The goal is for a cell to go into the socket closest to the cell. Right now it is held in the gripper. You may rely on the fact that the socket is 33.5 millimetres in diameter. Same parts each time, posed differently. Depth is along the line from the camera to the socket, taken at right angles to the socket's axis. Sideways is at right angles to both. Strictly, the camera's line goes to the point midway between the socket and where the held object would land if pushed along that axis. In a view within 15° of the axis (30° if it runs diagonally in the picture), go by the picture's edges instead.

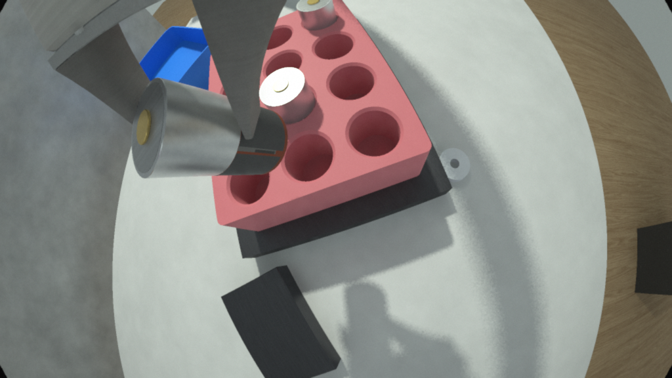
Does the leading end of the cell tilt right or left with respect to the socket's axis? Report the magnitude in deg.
12° right

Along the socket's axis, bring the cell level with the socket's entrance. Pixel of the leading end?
[291, 167]

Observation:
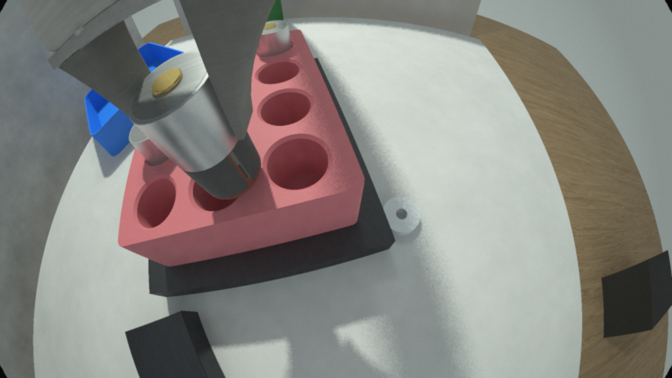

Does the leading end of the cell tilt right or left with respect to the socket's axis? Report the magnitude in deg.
3° right

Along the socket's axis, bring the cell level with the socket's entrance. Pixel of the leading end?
[236, 176]

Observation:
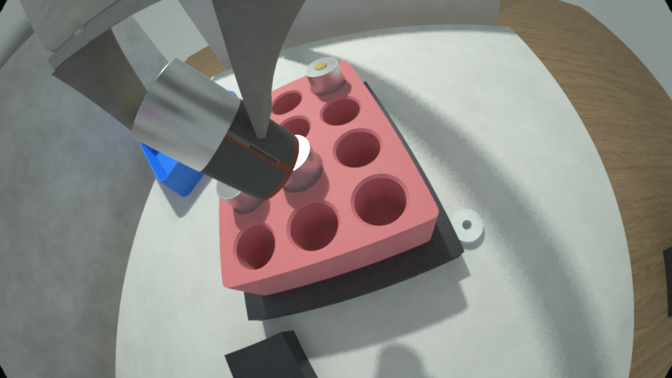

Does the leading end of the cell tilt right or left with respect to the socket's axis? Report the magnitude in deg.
24° right

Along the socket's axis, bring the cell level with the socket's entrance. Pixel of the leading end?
[318, 215]

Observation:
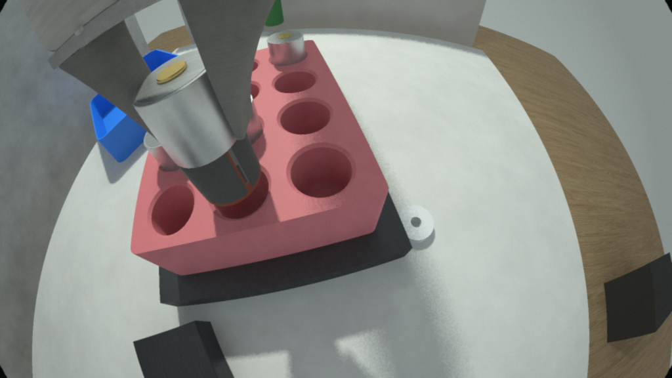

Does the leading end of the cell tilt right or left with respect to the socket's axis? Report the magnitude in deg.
0°

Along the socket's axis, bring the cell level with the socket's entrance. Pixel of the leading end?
[238, 189]

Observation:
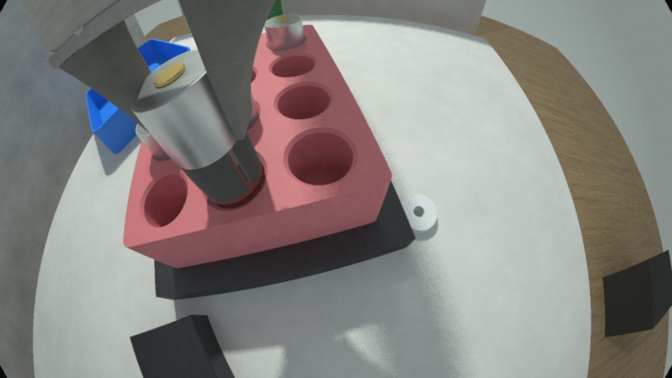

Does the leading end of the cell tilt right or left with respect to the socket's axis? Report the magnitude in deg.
0°

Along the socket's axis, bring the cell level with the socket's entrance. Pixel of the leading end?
[232, 176]

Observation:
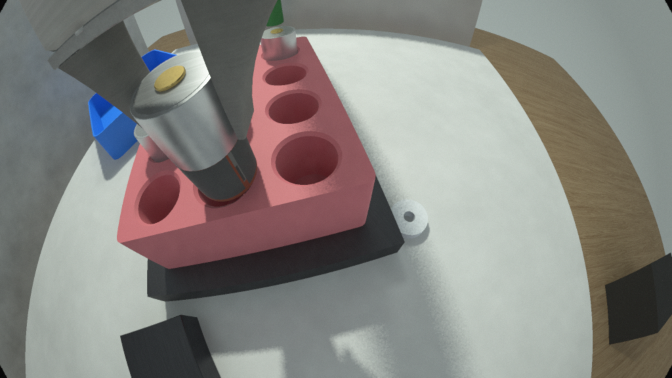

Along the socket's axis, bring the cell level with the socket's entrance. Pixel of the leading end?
[230, 176]

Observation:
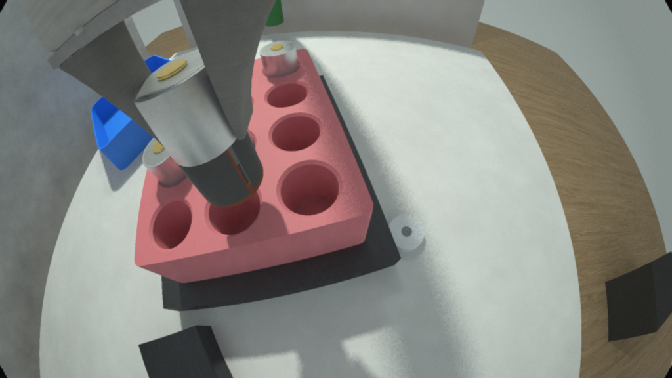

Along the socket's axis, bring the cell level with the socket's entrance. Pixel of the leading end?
[247, 200]
